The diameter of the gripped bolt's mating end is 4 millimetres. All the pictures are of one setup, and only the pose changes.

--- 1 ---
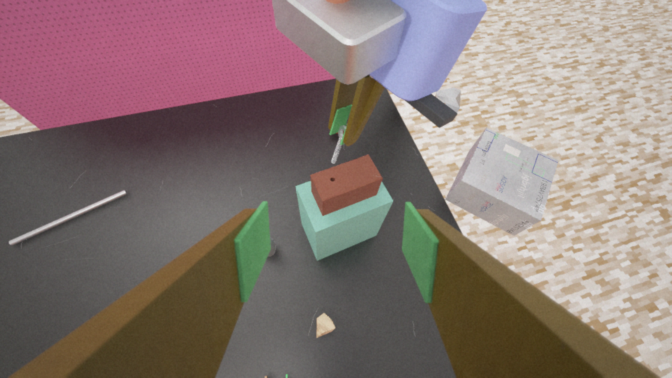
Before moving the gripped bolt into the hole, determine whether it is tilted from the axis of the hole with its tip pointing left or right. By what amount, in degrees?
Left, 12°
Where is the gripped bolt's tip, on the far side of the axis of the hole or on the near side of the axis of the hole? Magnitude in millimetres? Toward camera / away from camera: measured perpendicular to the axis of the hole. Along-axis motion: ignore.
Far side, 1.5 mm
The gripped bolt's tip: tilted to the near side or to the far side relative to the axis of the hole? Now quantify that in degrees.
Near side, 13°
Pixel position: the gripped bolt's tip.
(333, 162)
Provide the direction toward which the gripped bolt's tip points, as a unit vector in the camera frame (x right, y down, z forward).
[-0.25, 0.64, 0.73]

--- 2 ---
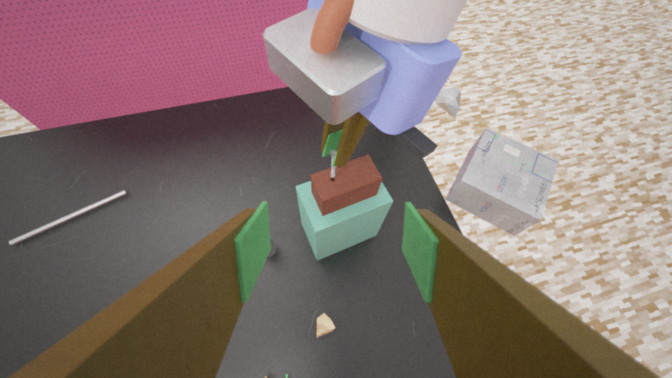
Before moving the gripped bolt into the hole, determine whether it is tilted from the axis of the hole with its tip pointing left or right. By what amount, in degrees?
0°
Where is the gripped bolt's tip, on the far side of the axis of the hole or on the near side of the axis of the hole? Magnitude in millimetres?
0.0 mm
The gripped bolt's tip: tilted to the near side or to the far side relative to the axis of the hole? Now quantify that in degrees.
0°
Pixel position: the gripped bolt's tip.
(332, 175)
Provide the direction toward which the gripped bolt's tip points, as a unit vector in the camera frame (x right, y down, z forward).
[-0.04, 0.48, 0.88]

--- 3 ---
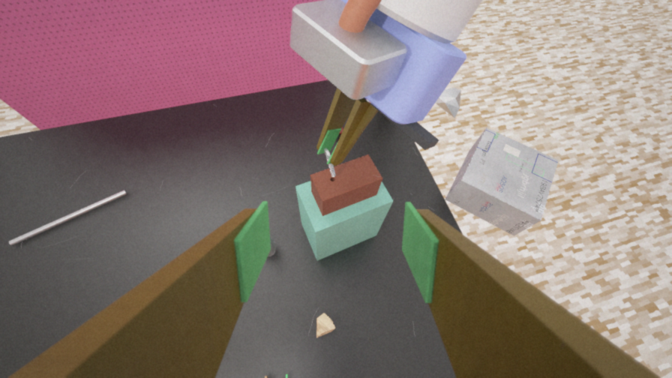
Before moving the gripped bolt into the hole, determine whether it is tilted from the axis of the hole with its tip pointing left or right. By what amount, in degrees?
Right, 10°
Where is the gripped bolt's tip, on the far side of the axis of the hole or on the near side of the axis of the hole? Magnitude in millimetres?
Far side, 0.8 mm
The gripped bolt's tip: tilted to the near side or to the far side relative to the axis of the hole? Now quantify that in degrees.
Near side, 1°
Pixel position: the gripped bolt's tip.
(333, 175)
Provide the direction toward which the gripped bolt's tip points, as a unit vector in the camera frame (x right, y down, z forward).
[0.14, 0.49, 0.86]

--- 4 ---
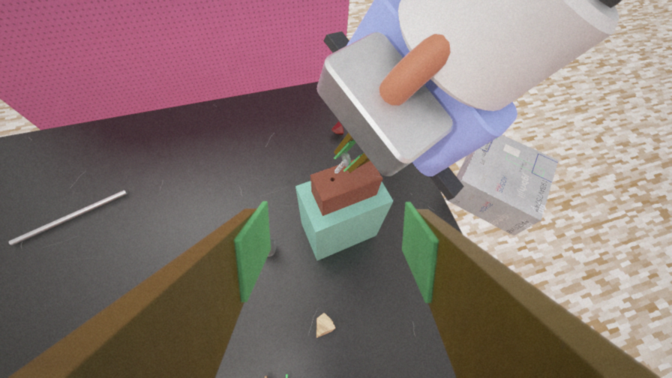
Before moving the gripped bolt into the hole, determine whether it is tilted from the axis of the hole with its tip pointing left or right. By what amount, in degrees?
Left, 13°
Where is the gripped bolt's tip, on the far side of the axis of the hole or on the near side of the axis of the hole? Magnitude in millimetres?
Far side, 0.5 mm
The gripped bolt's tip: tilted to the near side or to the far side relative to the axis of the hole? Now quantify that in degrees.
Far side, 13°
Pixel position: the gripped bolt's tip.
(336, 171)
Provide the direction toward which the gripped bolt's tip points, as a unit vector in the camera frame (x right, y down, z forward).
[-0.25, 0.25, 0.94]

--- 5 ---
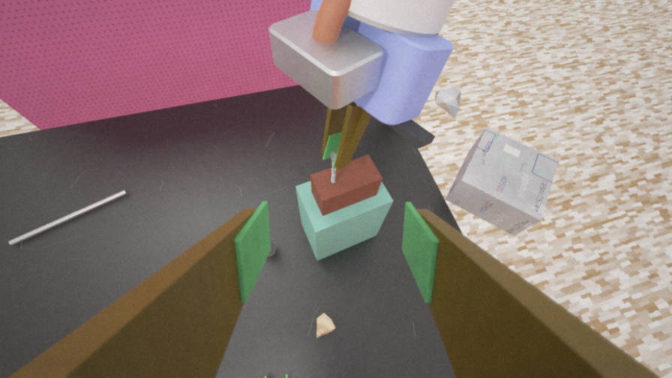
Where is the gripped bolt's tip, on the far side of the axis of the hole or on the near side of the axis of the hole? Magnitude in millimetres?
Near side, 2.9 mm
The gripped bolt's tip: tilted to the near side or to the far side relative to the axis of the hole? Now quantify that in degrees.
Near side, 7°
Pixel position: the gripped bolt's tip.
(333, 181)
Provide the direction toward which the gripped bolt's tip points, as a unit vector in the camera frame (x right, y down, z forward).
[-0.04, 0.58, 0.81]

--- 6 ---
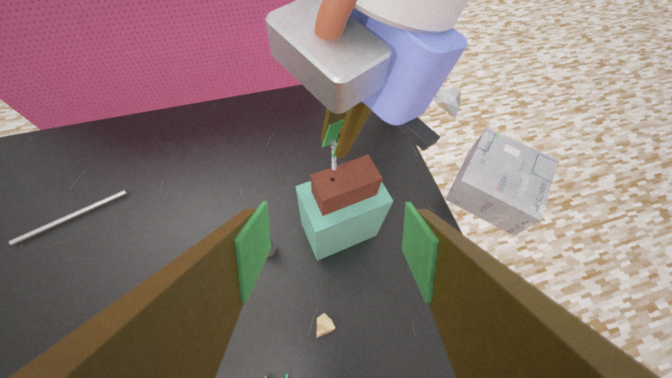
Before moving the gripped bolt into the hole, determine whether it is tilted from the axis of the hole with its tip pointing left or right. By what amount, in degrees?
Right, 2°
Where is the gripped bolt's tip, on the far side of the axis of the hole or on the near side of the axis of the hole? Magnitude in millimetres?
Far side, 4.2 mm
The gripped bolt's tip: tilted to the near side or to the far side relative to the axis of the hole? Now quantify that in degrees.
Near side, 3°
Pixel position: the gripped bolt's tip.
(334, 168)
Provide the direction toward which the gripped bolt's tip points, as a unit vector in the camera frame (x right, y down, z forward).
[0.00, 0.52, 0.86]

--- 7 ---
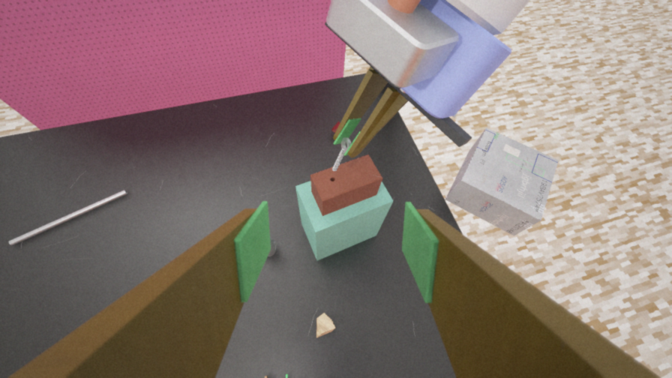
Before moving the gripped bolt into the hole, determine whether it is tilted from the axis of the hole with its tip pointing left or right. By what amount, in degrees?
Left, 14°
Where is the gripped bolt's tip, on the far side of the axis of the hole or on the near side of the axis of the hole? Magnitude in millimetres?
Near side, 2.9 mm
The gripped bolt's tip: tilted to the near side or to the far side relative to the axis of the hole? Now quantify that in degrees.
Near side, 7°
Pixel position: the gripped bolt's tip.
(334, 169)
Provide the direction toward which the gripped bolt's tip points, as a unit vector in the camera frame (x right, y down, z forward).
[-0.30, 0.55, 0.78]

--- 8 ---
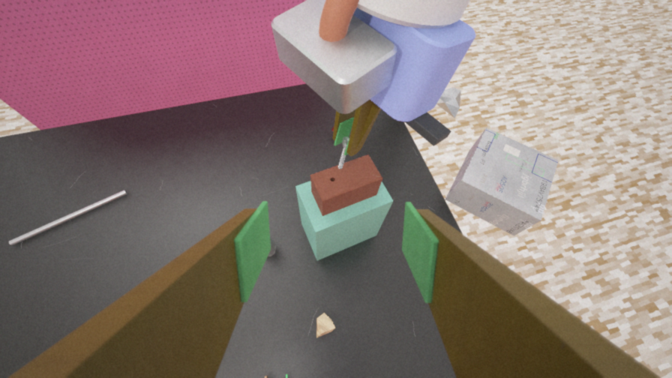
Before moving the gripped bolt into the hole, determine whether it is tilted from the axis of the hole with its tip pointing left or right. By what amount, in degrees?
Left, 6°
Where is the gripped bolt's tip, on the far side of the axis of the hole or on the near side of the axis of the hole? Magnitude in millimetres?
Far side, 6.2 mm
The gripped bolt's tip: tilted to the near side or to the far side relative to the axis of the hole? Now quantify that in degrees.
Near side, 6°
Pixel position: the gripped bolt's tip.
(340, 167)
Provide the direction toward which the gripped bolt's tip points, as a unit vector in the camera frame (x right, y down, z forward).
[-0.16, 0.55, 0.82]
